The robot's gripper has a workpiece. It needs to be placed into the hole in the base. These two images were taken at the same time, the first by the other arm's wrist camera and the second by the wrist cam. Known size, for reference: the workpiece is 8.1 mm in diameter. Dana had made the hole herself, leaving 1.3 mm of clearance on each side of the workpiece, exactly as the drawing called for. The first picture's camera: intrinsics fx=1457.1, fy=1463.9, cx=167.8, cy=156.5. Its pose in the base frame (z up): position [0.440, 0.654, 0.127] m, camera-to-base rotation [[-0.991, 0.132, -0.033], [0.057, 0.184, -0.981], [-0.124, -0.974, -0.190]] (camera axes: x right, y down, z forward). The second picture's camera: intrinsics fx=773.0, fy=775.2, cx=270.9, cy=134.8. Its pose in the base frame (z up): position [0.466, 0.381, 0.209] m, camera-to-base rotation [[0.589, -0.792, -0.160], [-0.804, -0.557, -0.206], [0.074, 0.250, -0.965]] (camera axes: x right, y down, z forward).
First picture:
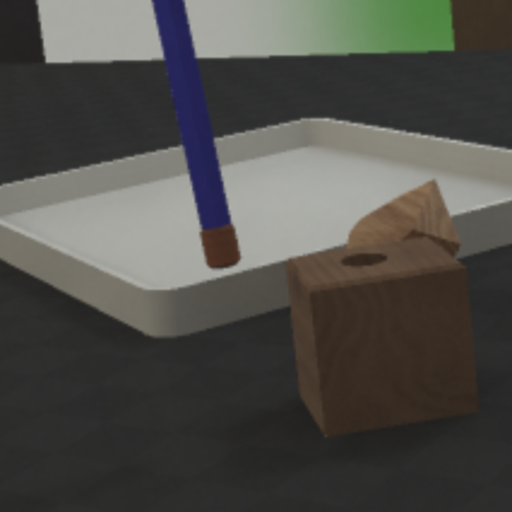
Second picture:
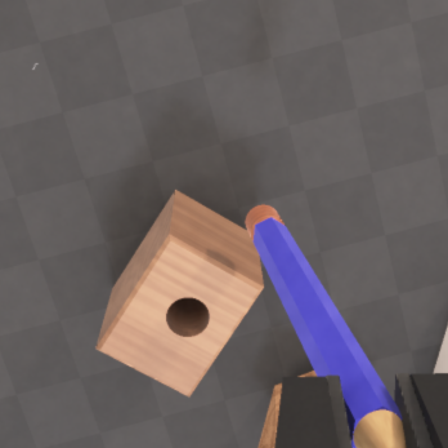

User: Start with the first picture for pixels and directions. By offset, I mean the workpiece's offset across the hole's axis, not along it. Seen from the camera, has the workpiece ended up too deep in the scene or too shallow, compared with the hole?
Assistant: Too shallow

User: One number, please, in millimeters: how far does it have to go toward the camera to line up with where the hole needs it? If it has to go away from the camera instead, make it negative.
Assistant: -4.5 mm

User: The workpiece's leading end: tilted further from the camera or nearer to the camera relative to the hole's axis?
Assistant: nearer

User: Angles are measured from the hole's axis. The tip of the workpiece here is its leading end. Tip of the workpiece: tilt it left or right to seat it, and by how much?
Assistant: Left by 5°
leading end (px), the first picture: (224,265)
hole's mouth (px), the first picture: (363,259)
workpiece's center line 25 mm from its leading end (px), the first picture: (201,158)
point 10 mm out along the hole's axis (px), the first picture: (359,217)
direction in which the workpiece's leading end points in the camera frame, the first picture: [0.21, 0.97, 0.10]
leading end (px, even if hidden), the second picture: (261,219)
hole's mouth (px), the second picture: (187,317)
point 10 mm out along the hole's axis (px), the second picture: (186,337)
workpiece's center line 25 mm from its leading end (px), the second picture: (283,260)
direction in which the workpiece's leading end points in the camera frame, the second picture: [-0.20, -0.23, 0.95]
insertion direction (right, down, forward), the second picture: [-0.07, -0.25, 0.97]
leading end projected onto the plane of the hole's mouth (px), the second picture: (260,214)
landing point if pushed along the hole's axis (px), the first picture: (226,279)
